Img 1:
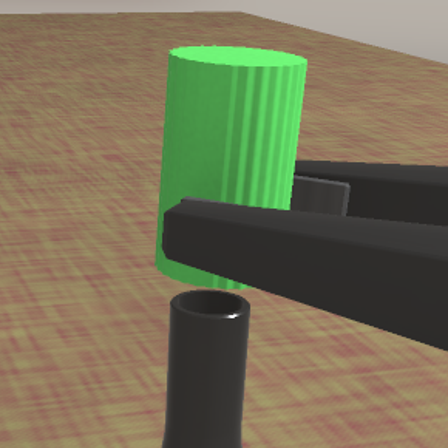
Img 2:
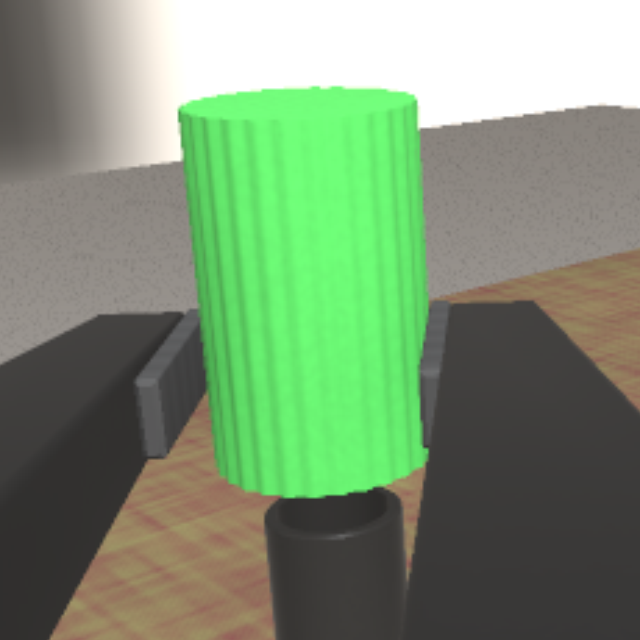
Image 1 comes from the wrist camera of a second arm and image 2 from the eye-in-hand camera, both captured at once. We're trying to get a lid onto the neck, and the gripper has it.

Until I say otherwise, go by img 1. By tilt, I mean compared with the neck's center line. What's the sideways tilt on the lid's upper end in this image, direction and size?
Right, 2°
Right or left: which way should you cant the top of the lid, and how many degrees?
Left, 2 degrees
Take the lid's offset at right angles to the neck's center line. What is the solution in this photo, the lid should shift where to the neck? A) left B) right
A
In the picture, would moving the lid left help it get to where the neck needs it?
Yes
